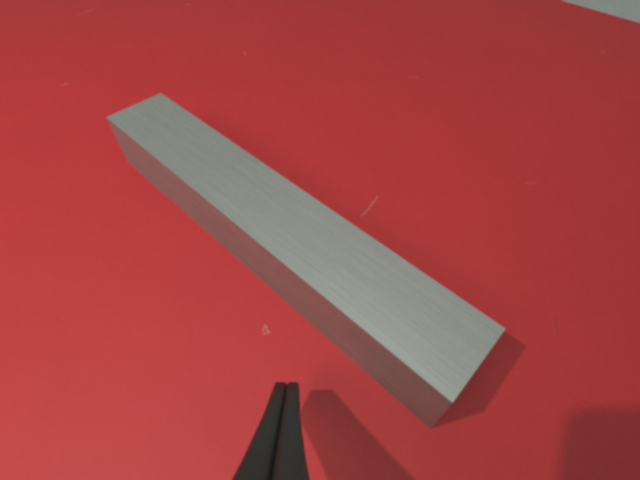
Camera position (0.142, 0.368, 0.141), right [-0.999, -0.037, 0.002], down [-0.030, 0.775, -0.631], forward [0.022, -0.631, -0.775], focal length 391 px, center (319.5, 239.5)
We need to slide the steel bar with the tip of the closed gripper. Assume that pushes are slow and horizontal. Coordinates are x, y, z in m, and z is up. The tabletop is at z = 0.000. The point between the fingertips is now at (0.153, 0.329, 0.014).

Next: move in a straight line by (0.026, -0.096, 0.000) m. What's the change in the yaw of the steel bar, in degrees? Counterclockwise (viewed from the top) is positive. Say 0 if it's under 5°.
0

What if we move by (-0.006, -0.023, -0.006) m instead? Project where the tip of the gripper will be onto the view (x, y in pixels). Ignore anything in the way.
(311, 338)
